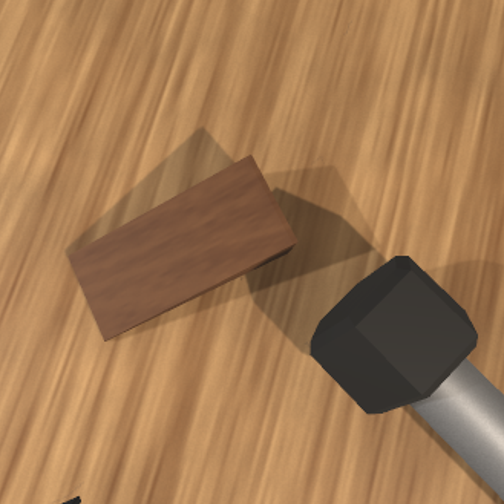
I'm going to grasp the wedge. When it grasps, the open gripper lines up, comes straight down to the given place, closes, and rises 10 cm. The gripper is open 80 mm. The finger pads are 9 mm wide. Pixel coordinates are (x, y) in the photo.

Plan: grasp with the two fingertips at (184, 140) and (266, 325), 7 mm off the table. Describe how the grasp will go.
It's held firmly, and lifts cleanly.
